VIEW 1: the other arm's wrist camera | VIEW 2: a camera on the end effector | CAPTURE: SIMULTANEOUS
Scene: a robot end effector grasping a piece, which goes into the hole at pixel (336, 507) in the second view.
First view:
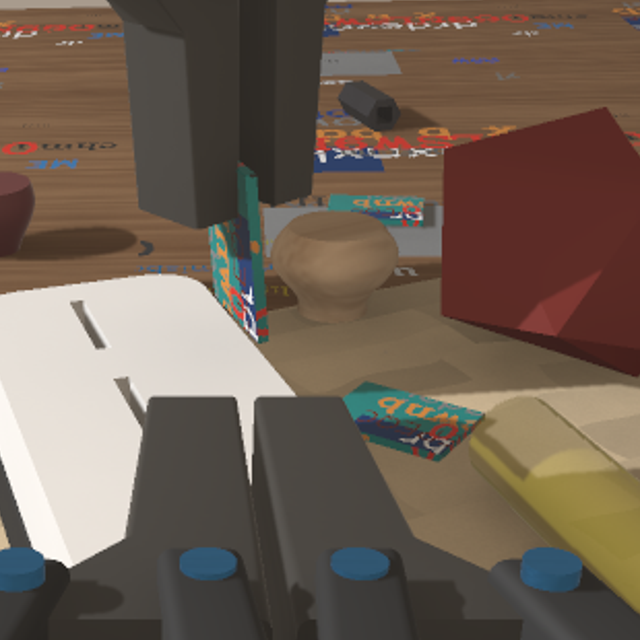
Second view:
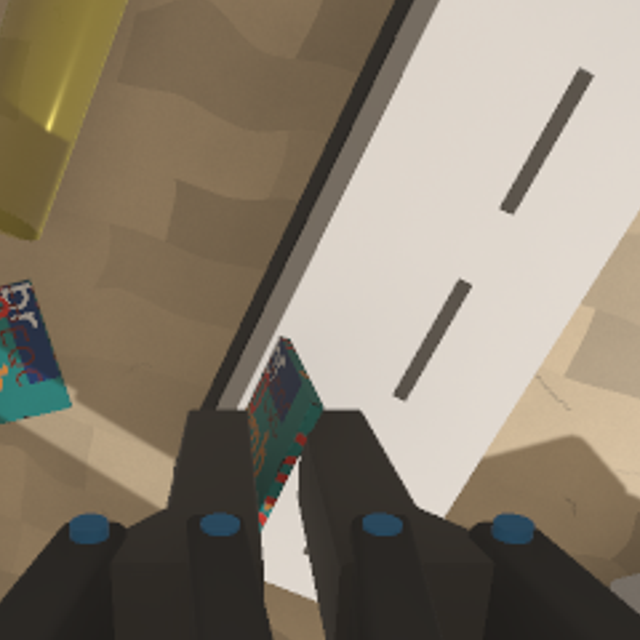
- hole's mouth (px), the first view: x=89, y=323
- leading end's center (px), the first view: x=241, y=318
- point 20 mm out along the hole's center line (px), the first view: x=83, y=227
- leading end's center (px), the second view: x=258, y=394
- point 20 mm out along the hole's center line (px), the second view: x=349, y=558
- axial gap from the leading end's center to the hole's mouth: 4 mm
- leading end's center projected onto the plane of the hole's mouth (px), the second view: x=257, y=386
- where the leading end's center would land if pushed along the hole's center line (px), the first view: x=240, y=339

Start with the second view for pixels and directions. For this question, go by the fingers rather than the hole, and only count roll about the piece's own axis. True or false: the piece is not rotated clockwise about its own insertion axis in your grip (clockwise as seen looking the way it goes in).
False

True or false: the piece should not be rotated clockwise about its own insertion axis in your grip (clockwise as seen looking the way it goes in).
True

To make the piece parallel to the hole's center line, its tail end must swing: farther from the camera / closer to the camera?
closer

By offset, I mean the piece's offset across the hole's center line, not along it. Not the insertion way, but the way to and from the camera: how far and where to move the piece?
29 mm farther from the camera

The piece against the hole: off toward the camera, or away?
toward the camera

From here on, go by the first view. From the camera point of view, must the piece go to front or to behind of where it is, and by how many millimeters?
To behind, 10 mm

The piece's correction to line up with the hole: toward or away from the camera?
Away

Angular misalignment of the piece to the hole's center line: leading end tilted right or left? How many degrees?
right, 4.7 degrees

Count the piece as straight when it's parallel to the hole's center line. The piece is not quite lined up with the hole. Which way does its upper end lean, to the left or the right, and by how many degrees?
To the left, 4.7°
